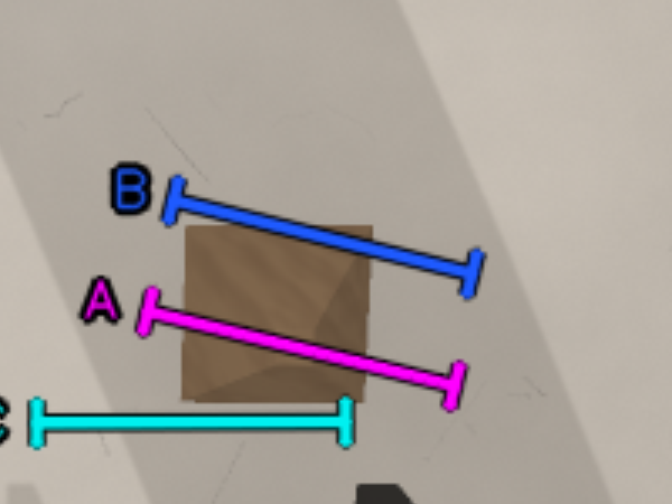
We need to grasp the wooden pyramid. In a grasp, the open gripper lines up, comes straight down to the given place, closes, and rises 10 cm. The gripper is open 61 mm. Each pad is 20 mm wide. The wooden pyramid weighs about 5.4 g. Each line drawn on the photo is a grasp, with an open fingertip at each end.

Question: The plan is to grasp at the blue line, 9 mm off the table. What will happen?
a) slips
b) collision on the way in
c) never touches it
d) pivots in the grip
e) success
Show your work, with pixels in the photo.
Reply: Open fingertips: (173, 200) and (471, 273)
Way in: clear.
The fingers overlap it by 2 mm from their tips.
They meet a corner or a slope.
That's too steep for friction to hold.
Answer: a
